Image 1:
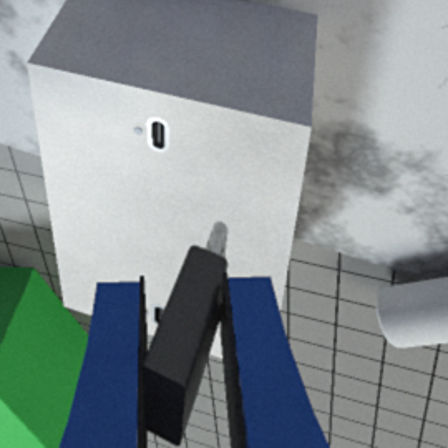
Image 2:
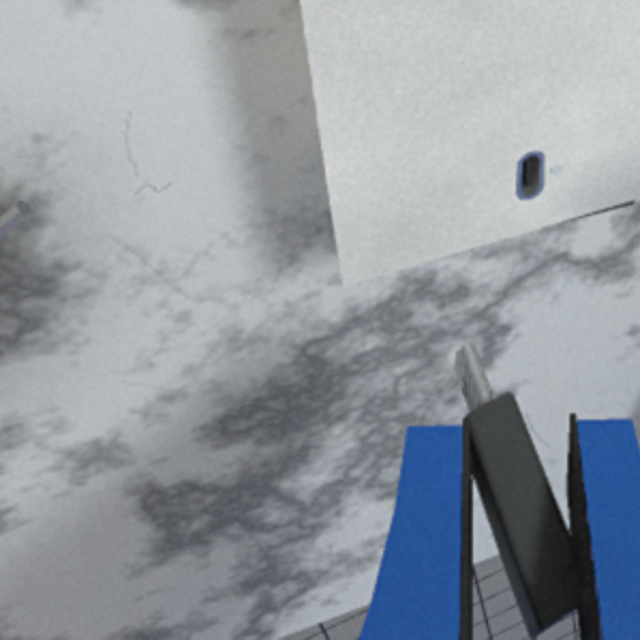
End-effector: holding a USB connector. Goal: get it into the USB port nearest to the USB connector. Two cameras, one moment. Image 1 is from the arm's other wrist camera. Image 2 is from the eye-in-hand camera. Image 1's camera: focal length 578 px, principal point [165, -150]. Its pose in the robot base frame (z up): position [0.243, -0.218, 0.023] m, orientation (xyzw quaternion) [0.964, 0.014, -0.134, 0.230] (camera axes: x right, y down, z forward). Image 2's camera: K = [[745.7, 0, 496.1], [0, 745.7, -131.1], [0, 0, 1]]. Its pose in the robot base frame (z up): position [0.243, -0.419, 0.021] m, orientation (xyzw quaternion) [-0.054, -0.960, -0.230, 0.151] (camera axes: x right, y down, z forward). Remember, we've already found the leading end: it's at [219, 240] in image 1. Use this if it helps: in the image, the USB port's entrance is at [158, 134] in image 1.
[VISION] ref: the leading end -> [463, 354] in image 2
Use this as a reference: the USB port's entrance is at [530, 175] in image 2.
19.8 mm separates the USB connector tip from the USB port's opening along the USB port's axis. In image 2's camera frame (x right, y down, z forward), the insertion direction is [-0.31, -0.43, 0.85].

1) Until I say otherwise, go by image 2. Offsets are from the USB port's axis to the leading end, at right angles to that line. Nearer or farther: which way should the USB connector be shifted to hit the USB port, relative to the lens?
Nearer
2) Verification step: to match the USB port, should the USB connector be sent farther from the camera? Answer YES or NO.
NO
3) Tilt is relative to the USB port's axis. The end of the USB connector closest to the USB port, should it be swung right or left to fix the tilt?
It should be swung right.
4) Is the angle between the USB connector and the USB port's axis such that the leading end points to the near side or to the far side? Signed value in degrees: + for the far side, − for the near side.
-15
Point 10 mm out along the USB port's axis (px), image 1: [143, 179]
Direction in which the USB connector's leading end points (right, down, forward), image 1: [0.37, -0.19, 0.91]
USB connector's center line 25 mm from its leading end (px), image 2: [555, 603]
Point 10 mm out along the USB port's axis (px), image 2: [555, 230]
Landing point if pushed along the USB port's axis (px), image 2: [426, 225]
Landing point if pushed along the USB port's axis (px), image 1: [238, 139]
